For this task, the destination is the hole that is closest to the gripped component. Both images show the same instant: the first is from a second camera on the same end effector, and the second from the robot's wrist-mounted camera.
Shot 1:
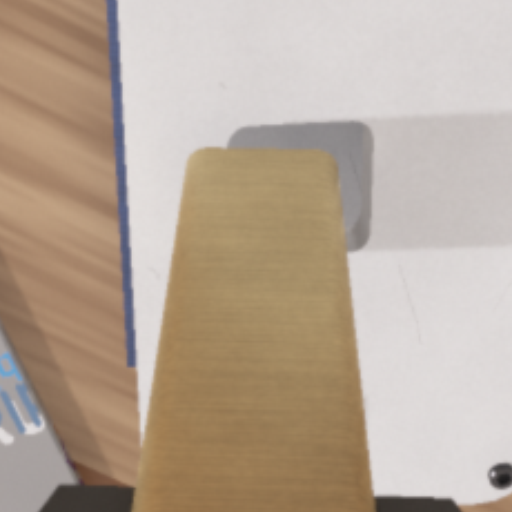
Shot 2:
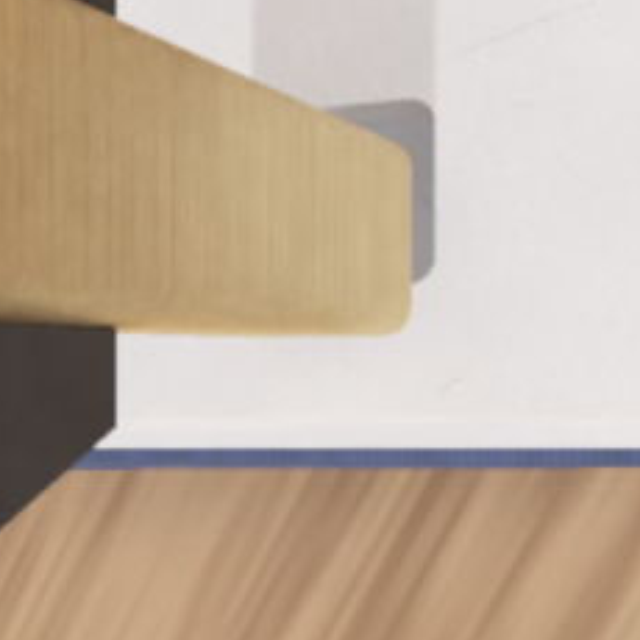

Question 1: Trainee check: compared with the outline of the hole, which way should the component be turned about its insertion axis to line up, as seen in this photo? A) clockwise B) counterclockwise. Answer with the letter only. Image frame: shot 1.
B

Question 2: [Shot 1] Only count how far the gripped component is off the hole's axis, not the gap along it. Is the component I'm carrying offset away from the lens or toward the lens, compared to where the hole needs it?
It's offset toward the lens.

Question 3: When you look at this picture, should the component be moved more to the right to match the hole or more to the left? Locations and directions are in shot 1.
right

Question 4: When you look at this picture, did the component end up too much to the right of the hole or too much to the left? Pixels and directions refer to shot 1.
left

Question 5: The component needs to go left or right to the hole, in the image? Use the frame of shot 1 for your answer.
Right

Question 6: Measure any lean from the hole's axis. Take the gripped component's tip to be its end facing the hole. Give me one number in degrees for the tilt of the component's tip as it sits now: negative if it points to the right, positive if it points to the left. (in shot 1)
-6°

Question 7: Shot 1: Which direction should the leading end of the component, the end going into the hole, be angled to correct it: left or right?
left

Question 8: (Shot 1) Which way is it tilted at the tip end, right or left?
right
